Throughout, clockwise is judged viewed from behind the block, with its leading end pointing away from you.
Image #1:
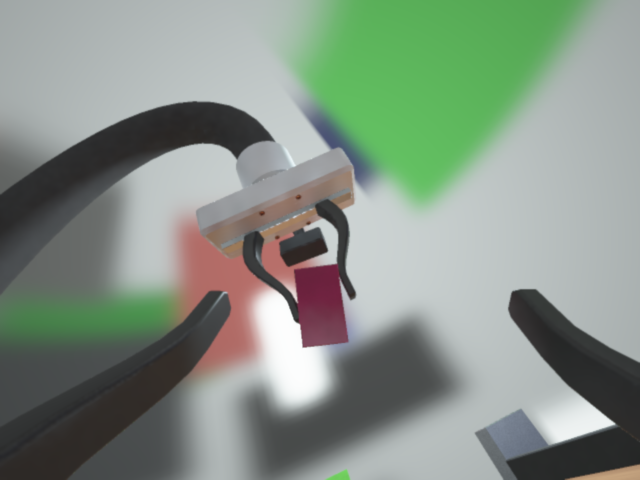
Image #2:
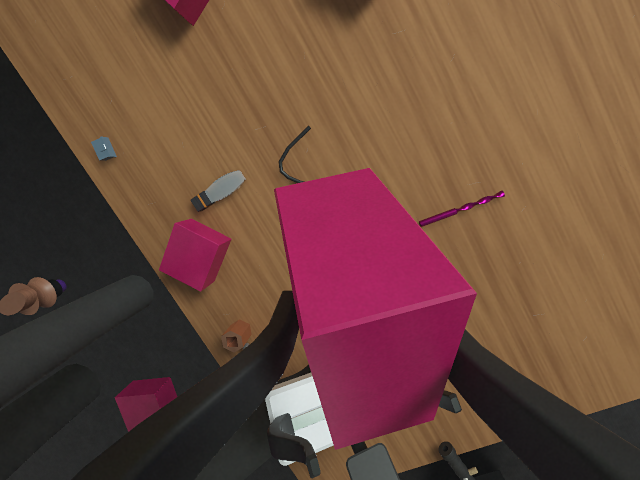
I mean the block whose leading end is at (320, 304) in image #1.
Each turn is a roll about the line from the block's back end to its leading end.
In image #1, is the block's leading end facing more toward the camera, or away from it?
Toward
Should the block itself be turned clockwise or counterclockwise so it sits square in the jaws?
Clockwise
